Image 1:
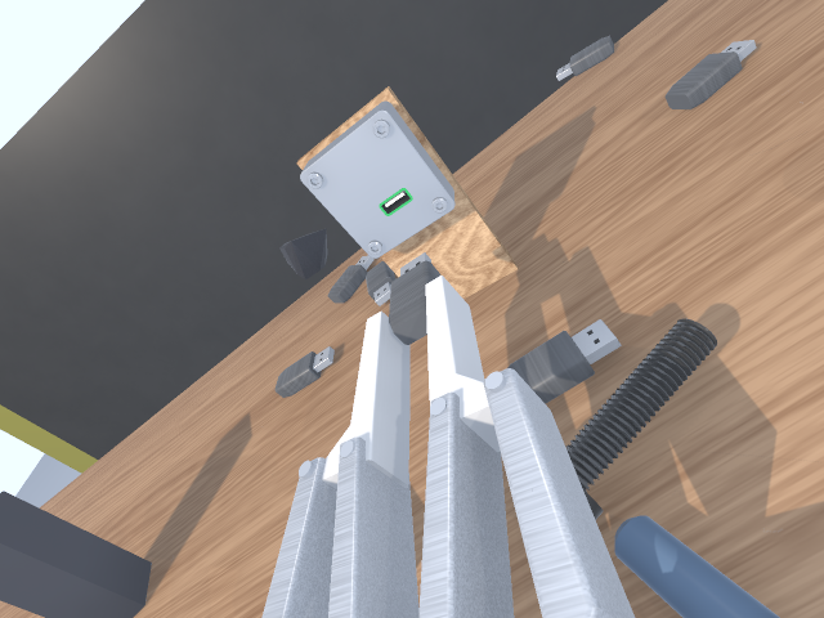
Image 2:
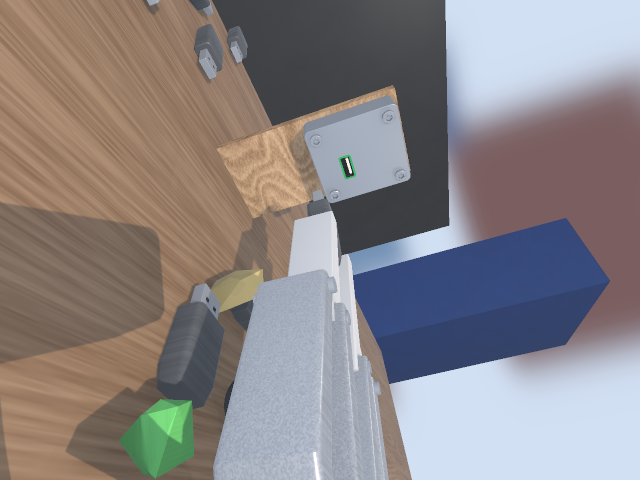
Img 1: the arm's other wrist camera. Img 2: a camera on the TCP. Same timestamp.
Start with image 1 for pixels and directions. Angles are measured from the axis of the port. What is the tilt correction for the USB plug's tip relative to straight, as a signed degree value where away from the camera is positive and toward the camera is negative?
-2°
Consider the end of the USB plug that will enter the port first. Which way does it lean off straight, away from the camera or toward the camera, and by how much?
Away from the camera, 2°
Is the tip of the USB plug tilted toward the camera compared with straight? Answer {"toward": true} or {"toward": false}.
{"toward": false}
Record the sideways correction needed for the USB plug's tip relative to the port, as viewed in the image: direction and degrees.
Right, 2°
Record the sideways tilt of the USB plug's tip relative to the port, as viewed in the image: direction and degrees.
Left, 2°
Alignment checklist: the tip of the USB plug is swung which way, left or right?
left
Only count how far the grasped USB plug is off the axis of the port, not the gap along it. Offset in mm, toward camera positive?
-13 mm
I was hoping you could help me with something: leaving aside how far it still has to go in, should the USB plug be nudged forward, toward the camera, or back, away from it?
forward
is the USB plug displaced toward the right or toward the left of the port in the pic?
toward the right
